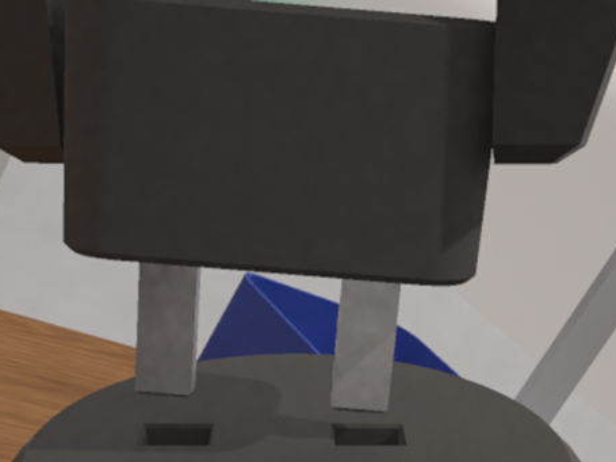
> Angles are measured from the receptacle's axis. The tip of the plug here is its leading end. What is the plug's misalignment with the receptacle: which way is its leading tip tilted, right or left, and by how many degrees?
Left, 4.6 degrees
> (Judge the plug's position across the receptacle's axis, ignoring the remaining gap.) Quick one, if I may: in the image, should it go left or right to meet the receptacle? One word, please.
right
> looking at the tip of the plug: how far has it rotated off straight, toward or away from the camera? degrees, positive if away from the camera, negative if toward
-4.4°
